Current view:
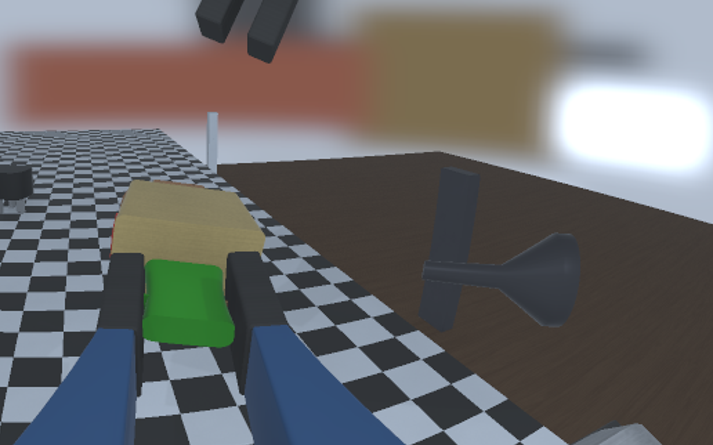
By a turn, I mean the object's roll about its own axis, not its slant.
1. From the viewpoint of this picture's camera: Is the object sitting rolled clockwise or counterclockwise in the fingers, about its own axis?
Clockwise
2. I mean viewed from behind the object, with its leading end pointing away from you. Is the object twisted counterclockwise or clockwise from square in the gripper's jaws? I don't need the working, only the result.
Clockwise
